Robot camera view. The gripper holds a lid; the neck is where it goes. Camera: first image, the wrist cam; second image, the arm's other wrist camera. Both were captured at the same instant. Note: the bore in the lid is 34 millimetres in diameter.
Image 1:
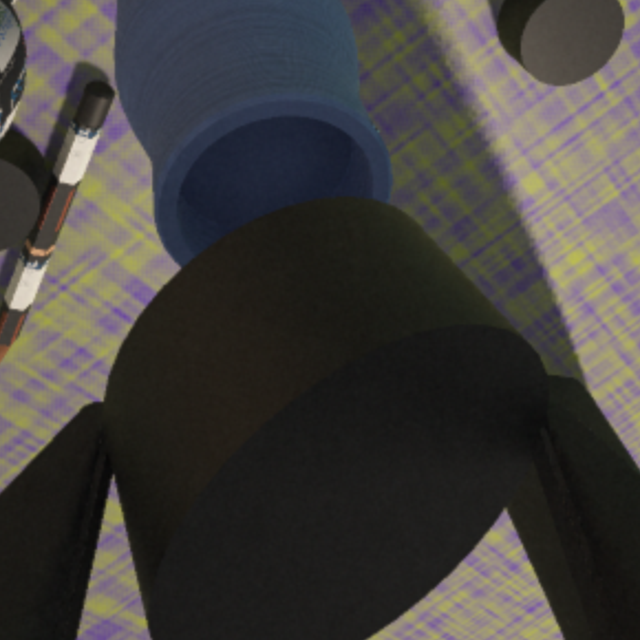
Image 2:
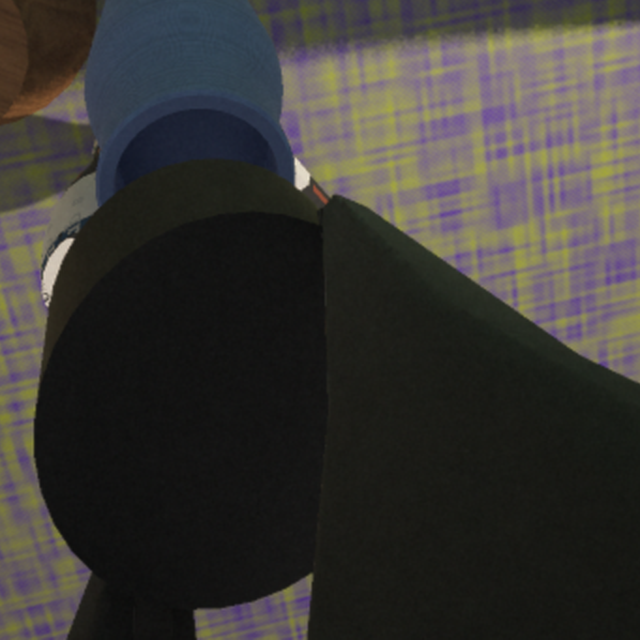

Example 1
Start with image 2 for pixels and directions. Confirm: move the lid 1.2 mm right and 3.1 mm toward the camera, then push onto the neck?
Not yet. Swing the lid's back end 7° left and 12° away from the camera, pivoting on its leading end. Then make that move, and push it straight on.
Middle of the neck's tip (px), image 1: (277, 202)
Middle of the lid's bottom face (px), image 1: (287, 351)
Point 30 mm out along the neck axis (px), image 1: (337, 409)
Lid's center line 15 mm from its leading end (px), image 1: (361, 488)
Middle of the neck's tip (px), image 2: (197, 185)
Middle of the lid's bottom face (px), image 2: (203, 309)
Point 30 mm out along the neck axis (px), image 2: (217, 338)
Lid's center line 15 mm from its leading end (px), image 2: (231, 393)
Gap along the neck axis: 22.3 mm
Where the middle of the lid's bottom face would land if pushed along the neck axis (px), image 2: (192, 203)
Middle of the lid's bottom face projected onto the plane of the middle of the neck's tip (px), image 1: (253, 209)
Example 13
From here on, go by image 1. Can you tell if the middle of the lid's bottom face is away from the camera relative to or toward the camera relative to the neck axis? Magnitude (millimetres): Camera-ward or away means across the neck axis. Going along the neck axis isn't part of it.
Away, 0.1 mm
